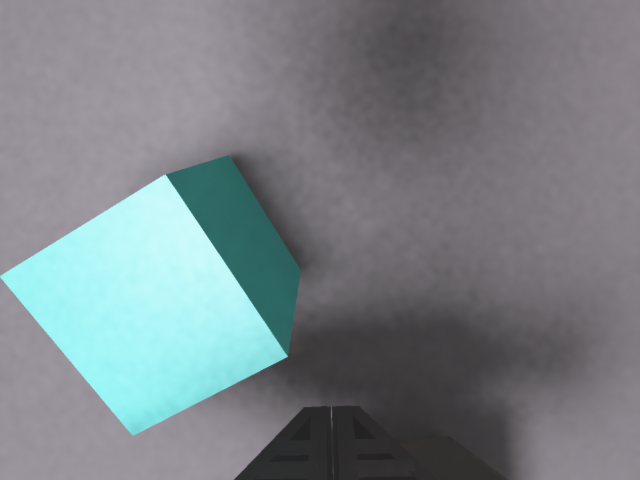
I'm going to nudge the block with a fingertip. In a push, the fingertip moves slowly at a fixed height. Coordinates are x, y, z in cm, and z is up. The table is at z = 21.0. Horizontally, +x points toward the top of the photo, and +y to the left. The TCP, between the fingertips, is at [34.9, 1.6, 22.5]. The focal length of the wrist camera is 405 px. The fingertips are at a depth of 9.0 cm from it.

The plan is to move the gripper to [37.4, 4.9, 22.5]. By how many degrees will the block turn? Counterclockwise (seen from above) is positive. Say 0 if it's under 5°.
-28
